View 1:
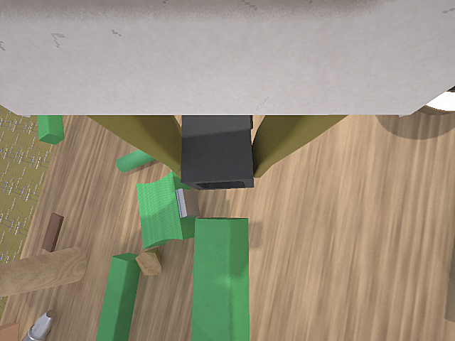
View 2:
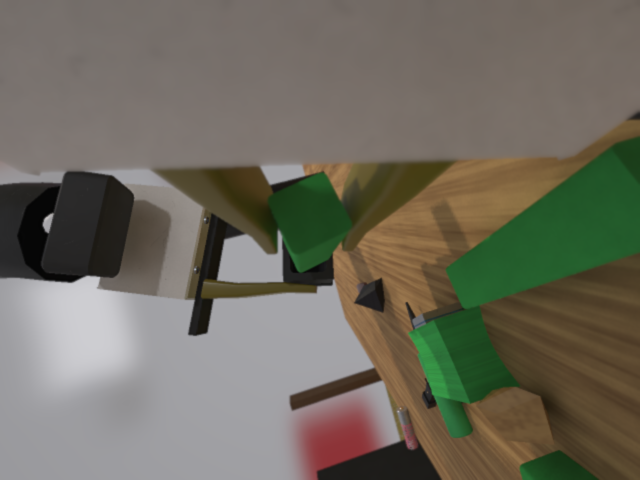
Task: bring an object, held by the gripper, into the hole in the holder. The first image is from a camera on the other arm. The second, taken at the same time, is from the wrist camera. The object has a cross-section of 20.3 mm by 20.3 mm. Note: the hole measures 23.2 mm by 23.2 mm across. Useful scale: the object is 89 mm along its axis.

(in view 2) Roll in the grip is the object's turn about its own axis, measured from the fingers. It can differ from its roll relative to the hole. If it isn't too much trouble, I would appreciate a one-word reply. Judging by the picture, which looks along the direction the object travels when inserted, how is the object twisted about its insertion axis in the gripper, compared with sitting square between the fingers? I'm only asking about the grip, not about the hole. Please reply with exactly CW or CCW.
CCW
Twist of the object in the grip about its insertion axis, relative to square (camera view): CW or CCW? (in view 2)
CCW
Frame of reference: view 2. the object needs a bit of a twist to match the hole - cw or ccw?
cw
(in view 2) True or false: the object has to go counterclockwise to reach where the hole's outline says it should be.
False.
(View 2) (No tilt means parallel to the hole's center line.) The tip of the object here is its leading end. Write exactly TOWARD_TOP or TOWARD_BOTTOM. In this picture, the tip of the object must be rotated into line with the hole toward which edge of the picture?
TOWARD_BOTTOM
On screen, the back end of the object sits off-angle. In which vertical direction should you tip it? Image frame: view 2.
Up
